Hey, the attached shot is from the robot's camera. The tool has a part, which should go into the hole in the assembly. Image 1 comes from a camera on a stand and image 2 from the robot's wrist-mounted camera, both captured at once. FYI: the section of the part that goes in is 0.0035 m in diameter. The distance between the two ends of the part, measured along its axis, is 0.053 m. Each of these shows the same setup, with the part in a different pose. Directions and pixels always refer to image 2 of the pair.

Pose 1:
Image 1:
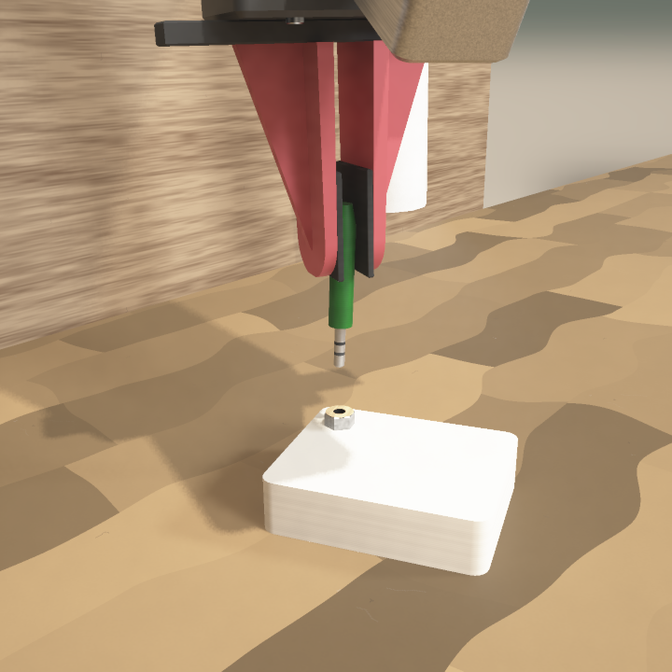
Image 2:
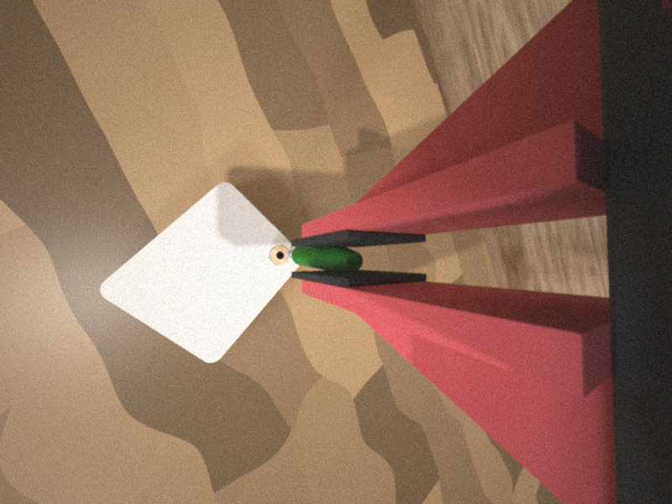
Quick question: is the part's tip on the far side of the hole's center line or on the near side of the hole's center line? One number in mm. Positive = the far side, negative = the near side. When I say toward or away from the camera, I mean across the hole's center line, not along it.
-1

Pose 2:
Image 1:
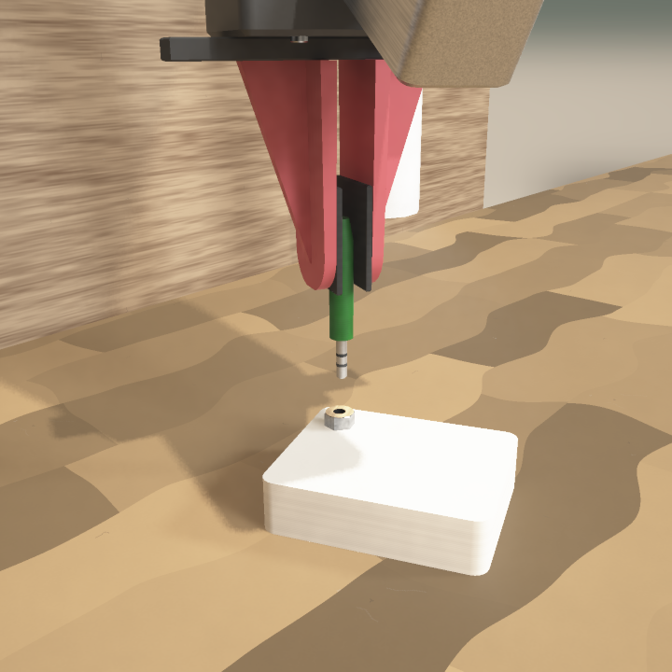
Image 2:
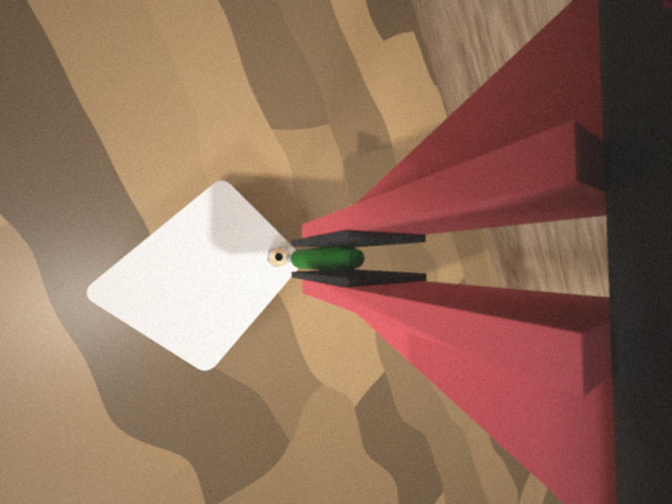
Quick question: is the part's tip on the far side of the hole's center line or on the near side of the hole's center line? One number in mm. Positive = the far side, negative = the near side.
0

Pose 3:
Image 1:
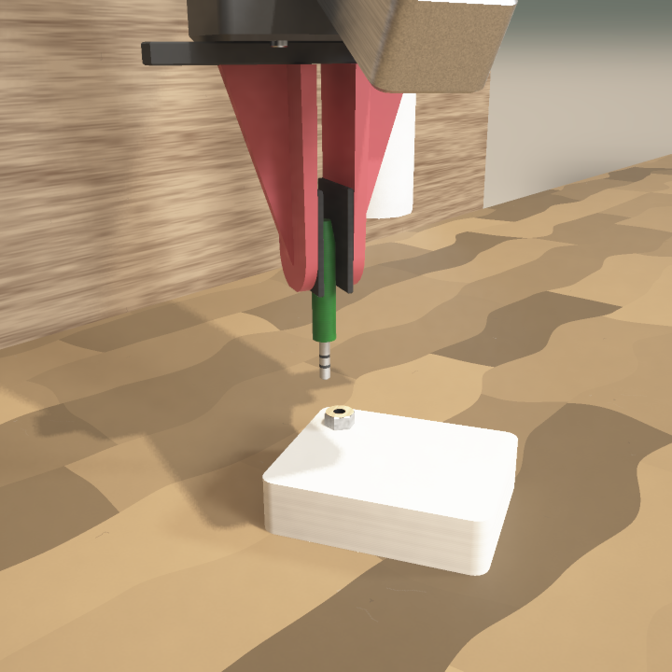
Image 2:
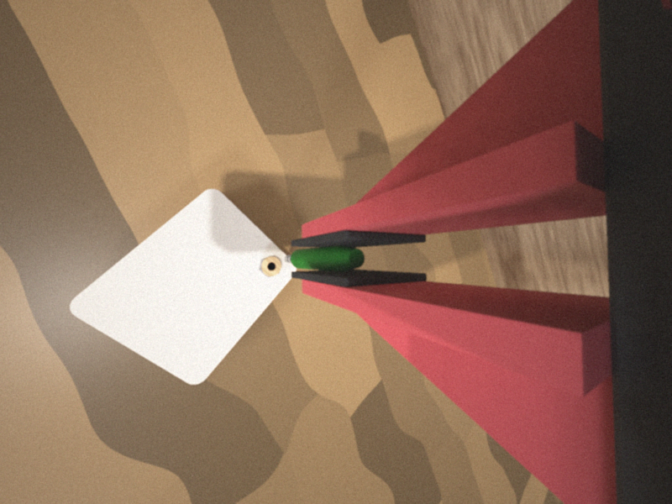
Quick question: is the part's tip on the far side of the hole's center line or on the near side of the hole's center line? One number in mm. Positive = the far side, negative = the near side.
4

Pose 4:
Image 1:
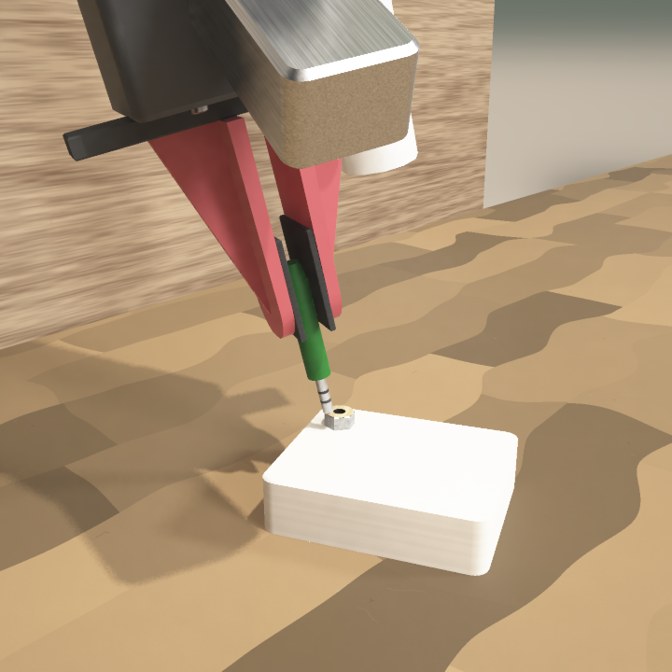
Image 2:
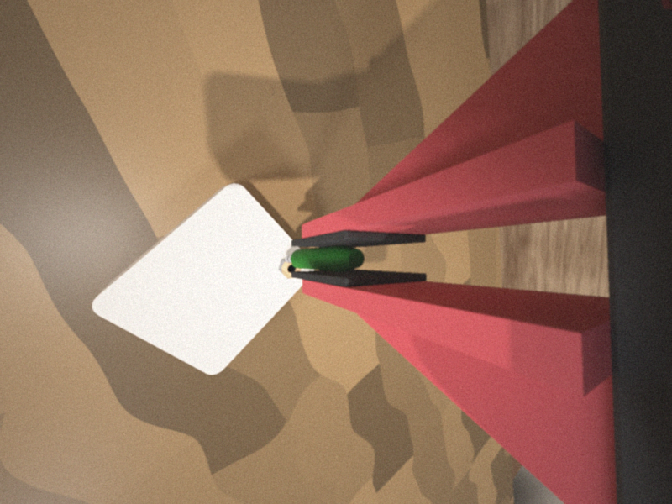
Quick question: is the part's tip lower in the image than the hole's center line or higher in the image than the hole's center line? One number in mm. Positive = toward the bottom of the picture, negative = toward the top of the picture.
-5

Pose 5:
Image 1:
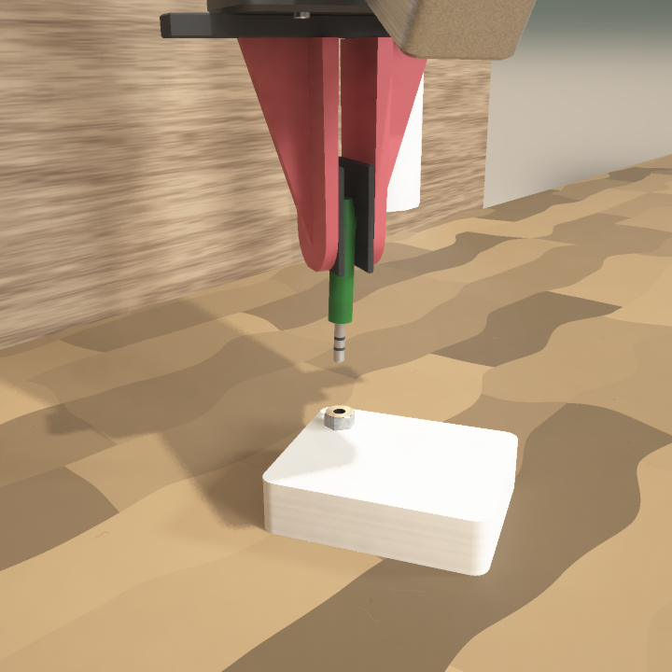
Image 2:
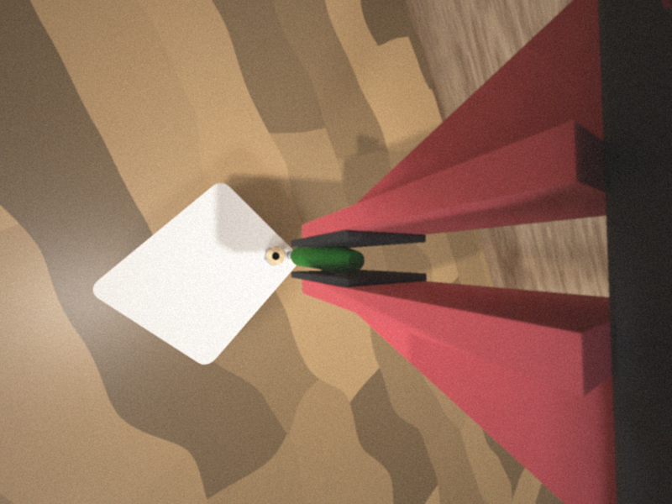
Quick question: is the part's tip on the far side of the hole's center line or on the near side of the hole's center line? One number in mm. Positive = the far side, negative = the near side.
0
